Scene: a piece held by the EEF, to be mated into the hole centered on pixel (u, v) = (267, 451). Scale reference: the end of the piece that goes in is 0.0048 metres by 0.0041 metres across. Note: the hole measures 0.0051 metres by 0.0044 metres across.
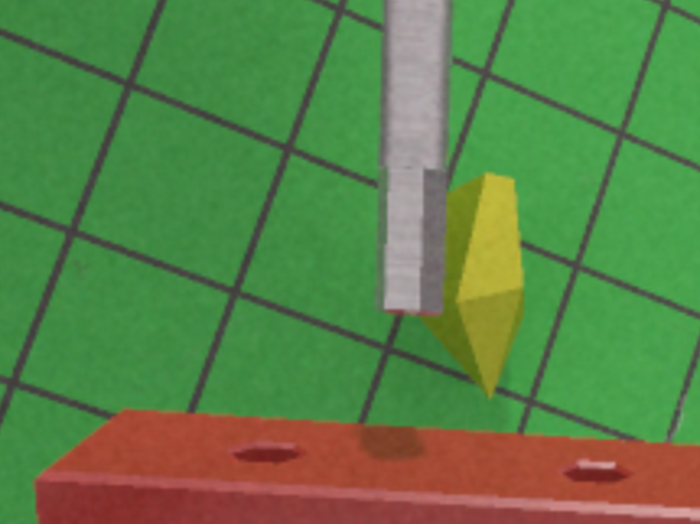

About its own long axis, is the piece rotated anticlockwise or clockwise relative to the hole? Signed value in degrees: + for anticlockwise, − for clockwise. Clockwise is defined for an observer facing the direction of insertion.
-4
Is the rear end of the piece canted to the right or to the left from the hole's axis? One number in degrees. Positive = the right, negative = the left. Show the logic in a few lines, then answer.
Tip at (408, 314)
10 mm back along its center line: (413, 170)
If it were straight, that would be at (409, 170)
The difference has a component of 4.8 px to the right
At about 14.88 px/mm, that's 4.8 / 14.88 = 0.3 mm
Its rear end leans asin(0.3 / 10) = 2° that way, so its tip points to the left
Answer: +2
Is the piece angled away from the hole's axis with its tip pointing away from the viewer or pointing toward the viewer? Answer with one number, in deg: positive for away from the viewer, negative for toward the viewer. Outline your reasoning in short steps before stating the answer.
If it were straight, the piece would be seen about 78° from end-on
It's seen about 90° from end-on
Its rear end leans 90 - 78 = 12° away from the viewer, so its tip points toward the viewer
Answer: -12
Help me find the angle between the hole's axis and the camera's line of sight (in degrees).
73°
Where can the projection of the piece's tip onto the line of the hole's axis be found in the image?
(264, 302)
